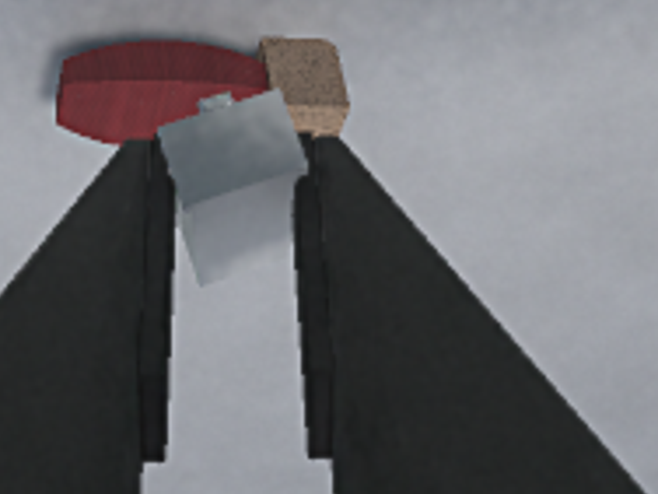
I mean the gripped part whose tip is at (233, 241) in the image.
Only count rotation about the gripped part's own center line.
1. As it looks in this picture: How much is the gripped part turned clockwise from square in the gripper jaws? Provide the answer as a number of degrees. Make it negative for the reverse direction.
-18
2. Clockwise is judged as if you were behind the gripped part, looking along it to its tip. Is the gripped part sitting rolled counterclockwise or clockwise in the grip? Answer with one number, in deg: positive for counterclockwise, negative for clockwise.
18
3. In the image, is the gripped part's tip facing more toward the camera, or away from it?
away
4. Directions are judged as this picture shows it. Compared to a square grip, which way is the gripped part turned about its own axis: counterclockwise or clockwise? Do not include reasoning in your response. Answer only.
counterclockwise
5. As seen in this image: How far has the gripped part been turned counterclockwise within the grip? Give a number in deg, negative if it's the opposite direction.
18
